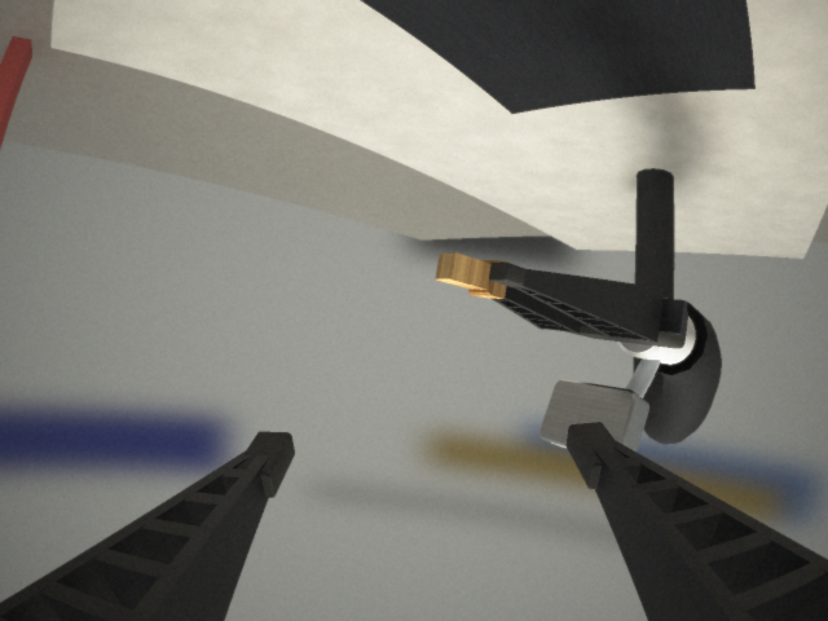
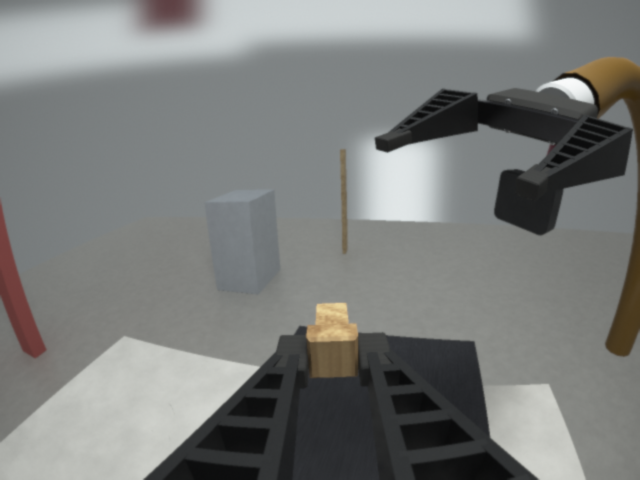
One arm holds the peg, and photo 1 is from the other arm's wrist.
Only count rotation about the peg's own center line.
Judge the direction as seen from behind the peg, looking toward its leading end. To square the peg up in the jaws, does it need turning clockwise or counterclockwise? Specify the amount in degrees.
clockwise, 0.6°
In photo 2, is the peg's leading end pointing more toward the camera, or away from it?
away
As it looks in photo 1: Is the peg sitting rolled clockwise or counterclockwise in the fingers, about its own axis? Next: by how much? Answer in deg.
clockwise, 0.6°
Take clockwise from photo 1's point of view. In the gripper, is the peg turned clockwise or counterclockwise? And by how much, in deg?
clockwise, 0.6°
